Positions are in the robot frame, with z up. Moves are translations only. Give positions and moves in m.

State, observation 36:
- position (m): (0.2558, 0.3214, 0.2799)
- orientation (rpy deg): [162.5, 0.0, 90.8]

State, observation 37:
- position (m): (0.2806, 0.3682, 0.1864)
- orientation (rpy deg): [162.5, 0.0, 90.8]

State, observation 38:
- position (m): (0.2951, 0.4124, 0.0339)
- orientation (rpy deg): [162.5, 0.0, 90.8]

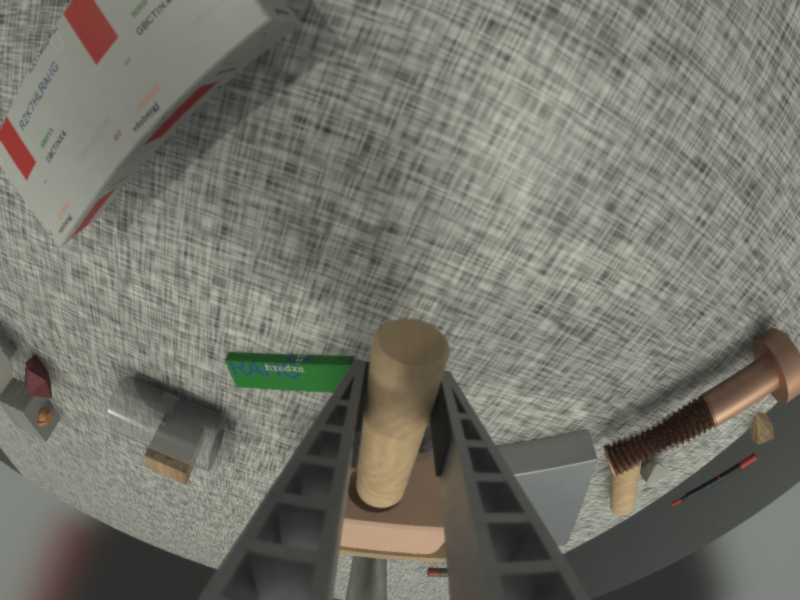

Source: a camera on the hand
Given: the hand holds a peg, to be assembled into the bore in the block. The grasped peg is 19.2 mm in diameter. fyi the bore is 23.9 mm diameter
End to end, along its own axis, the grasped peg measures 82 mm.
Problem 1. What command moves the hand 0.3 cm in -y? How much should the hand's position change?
(0.0000, -0.0030, 0.0000)

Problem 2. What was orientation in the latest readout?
[162.5, 0.0, 90.8]
